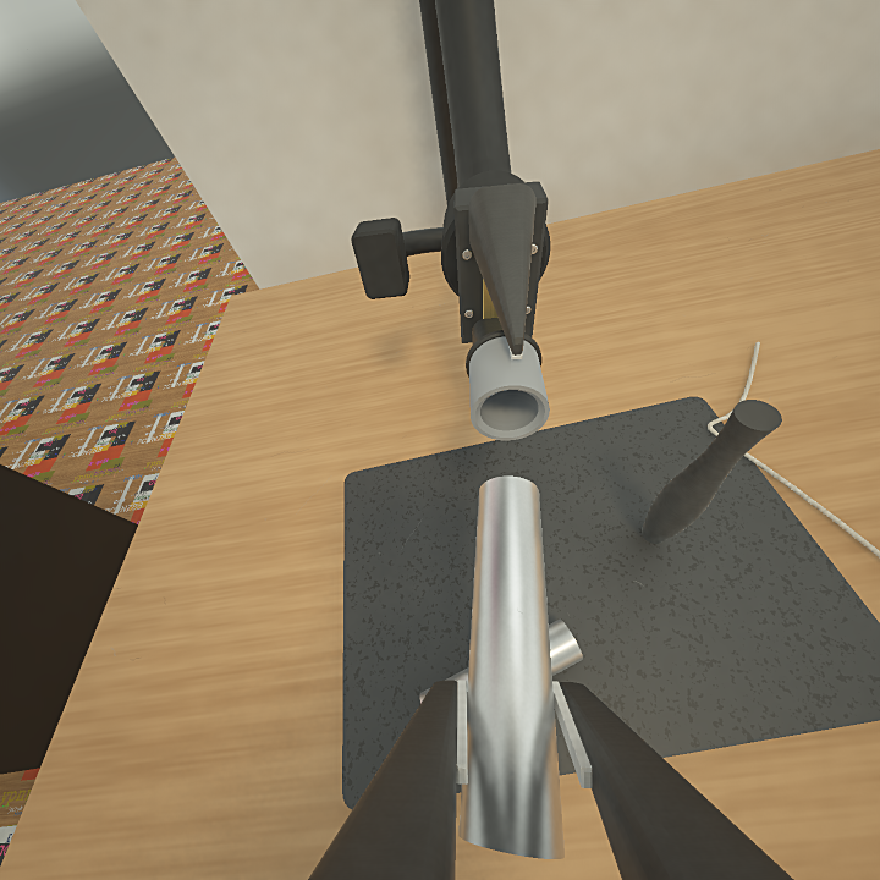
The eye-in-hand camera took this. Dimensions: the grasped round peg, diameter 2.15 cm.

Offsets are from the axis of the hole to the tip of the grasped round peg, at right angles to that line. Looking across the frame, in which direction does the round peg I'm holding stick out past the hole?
To the left.
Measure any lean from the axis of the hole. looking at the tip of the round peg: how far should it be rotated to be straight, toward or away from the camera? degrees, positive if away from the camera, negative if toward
-2°
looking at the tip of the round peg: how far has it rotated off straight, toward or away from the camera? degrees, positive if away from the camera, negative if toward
+2°
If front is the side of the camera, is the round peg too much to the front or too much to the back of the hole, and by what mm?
Too much to the back, 15 mm.
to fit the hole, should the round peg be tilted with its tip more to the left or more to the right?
left
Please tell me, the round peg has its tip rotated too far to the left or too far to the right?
Too far to the right.
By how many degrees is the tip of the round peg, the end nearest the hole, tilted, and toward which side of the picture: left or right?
5° to the right
